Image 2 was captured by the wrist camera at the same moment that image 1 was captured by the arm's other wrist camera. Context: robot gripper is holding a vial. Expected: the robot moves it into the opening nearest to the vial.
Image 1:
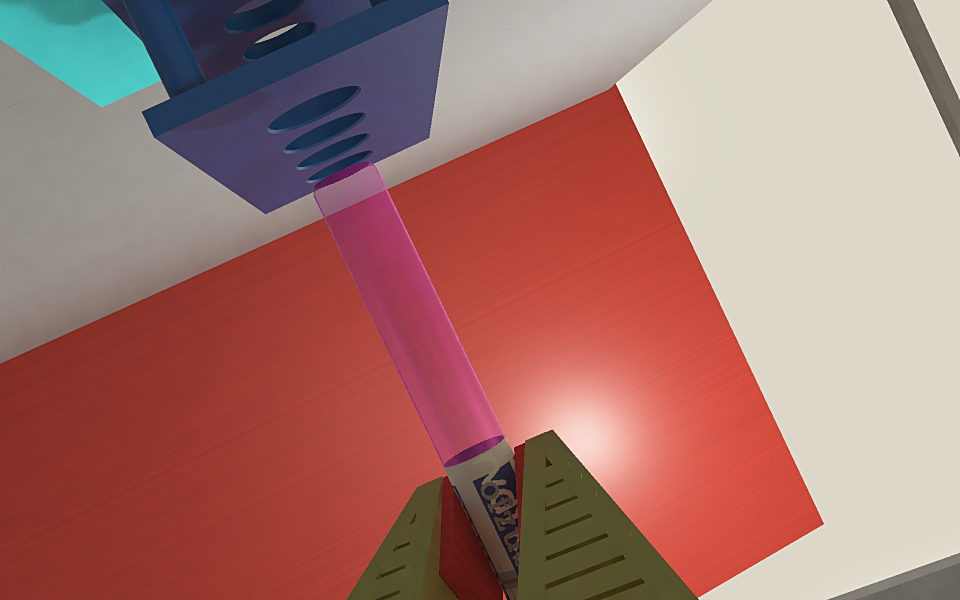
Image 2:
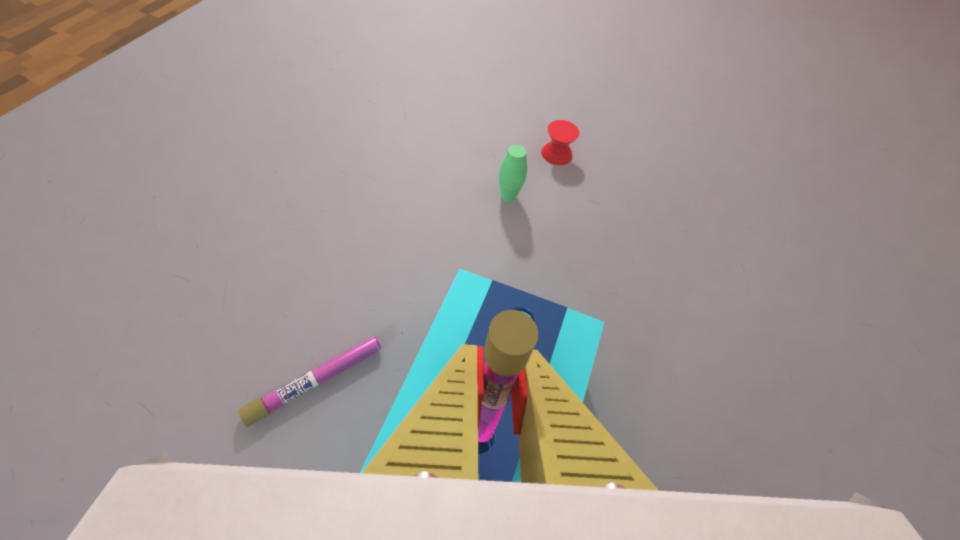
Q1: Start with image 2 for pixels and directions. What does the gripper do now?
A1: It's lined up and straight, so slide it straight in.

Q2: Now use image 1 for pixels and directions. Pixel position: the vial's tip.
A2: (341, 175)

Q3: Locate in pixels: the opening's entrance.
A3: (314, 110)

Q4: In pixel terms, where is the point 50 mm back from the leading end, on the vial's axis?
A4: (494, 492)

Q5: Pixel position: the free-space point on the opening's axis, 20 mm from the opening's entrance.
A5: (376, 238)

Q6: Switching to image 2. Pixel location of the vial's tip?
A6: (481, 429)

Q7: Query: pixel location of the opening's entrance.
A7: (477, 436)

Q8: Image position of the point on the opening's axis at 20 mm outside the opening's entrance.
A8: (482, 422)

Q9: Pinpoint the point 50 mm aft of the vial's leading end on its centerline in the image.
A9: (495, 386)

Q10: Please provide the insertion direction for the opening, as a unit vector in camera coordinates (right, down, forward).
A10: [-0.09, 0.53, 0.84]

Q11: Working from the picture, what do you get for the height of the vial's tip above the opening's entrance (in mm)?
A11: 9.9 mm

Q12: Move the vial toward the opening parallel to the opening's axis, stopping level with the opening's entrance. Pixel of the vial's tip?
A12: (479, 436)

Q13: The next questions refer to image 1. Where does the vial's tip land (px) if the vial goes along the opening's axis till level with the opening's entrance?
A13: (311, 111)

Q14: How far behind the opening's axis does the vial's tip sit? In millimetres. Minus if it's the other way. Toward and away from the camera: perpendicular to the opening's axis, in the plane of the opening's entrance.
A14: 0.2

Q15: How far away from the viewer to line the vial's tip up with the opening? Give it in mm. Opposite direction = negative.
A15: -0.2
